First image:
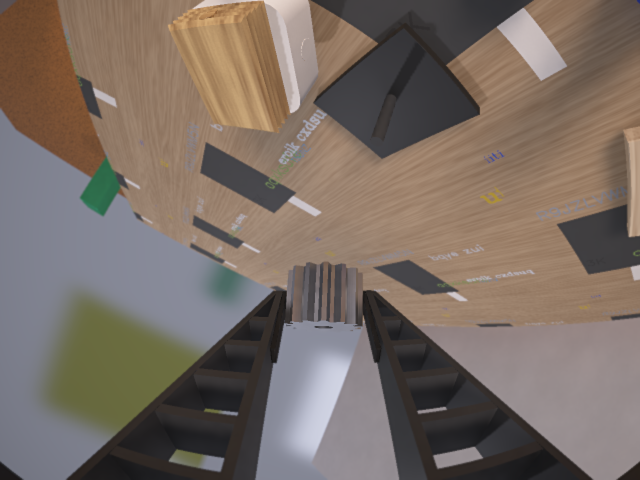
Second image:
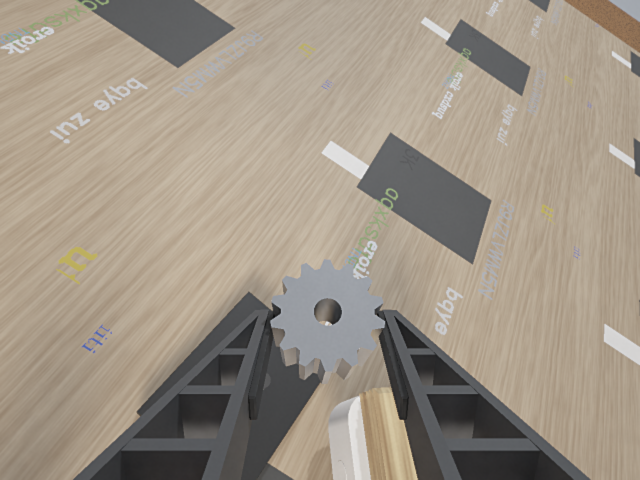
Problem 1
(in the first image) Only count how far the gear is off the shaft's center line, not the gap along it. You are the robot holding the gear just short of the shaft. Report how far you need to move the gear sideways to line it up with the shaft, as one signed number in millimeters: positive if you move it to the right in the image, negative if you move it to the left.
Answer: +1.2 mm
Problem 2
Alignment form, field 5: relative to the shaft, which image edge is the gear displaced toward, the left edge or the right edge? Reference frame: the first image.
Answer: Left edge
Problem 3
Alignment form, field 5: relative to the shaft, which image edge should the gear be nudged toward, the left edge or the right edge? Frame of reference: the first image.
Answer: Right edge
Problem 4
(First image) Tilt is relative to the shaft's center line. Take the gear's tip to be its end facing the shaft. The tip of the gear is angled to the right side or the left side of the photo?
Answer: It is angled to the left side.
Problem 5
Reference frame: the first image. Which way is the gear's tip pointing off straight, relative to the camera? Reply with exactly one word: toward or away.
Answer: away
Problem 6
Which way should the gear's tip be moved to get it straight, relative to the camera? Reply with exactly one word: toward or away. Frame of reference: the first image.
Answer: toward
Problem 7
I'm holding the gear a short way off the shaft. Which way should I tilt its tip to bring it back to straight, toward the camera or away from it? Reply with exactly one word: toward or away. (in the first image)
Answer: toward
